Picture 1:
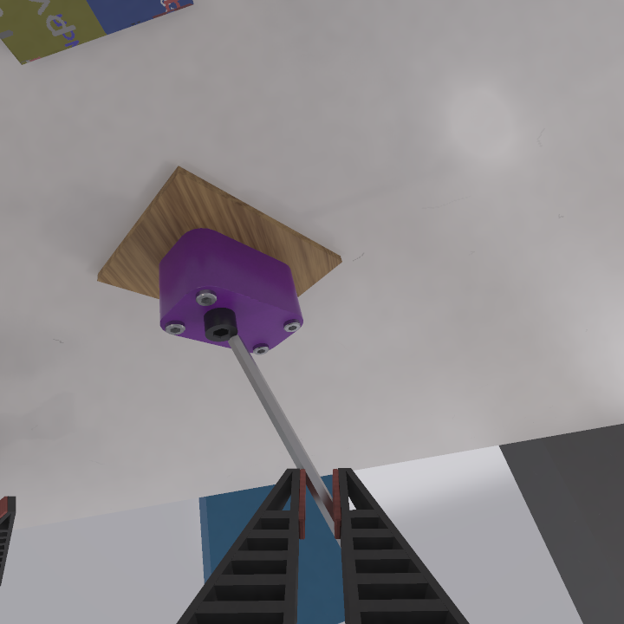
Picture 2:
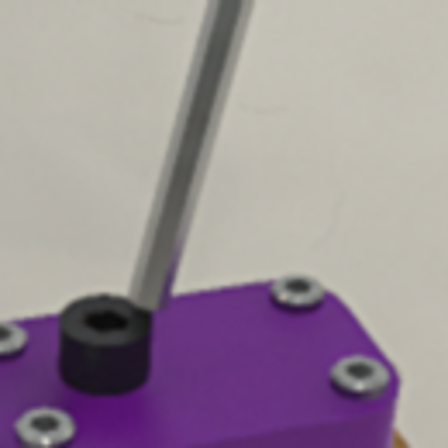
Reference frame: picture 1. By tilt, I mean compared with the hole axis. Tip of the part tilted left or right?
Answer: Left
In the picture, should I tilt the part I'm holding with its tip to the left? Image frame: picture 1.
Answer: No
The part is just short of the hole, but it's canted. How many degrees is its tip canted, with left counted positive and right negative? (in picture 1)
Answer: +19°
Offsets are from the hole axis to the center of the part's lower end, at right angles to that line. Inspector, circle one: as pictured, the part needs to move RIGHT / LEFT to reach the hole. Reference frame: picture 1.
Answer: Left
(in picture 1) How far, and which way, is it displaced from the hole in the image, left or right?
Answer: 3.7 mm right
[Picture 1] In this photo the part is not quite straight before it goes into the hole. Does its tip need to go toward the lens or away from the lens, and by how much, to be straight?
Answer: Away from the lens, 4°
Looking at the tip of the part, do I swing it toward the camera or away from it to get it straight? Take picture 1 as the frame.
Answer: Away
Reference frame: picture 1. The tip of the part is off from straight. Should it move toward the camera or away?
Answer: away
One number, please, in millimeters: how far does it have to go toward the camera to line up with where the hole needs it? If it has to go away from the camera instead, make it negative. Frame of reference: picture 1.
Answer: +2.8 mm
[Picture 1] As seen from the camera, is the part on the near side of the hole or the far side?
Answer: far
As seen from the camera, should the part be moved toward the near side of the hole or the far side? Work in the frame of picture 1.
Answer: near
